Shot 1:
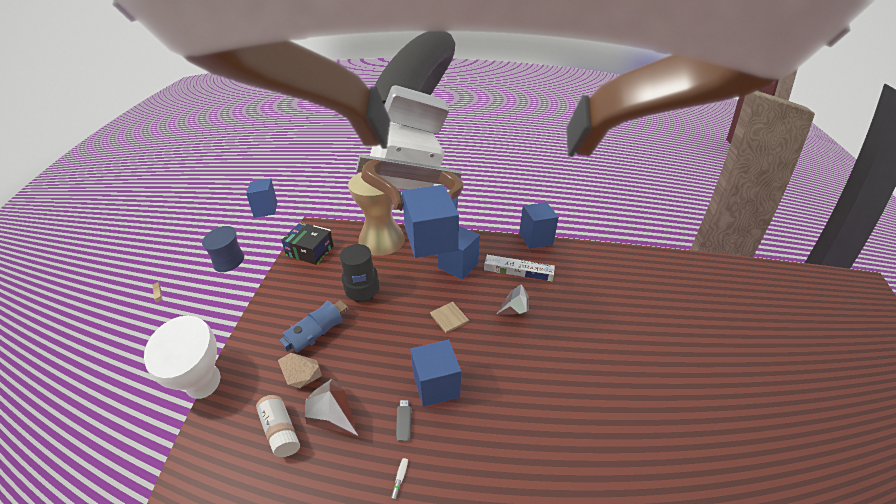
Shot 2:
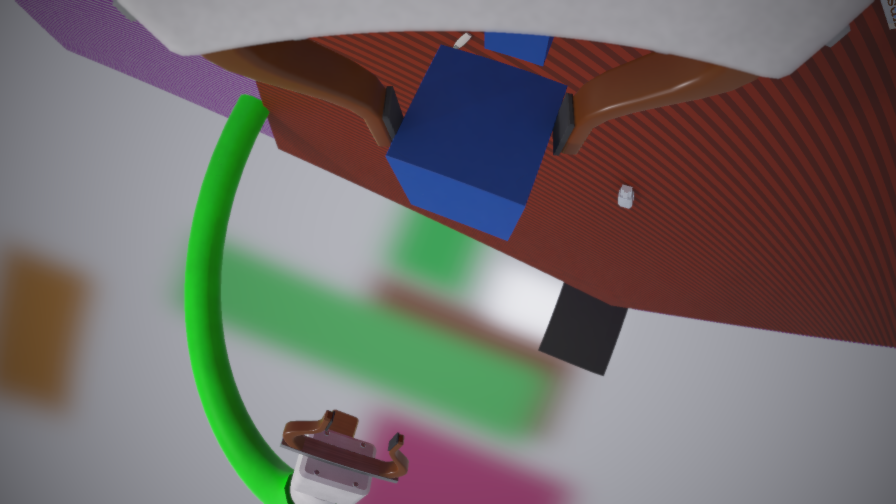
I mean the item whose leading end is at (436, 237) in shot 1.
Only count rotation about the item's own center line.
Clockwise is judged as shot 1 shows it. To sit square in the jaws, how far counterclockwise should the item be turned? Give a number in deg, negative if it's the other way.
-19
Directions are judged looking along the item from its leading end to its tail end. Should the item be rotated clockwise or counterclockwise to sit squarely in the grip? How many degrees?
19 degrees clockwise
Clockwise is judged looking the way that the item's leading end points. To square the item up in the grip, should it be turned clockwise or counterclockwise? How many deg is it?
19 degrees counterclockwise
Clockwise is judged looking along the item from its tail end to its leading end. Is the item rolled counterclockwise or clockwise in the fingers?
clockwise
